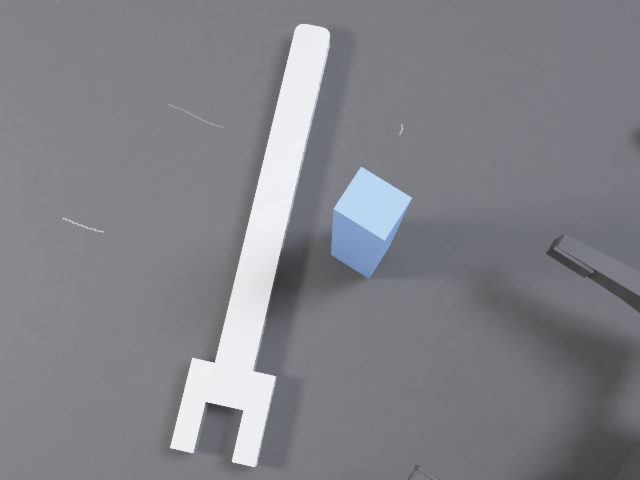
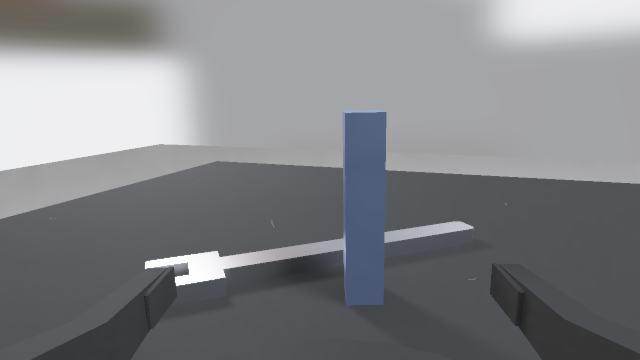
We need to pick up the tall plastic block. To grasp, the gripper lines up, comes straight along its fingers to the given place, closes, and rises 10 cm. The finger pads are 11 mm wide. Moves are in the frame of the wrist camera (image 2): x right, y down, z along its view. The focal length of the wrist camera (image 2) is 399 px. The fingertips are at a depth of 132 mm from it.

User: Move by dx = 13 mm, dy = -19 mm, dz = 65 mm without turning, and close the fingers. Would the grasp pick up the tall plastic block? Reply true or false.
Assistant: true
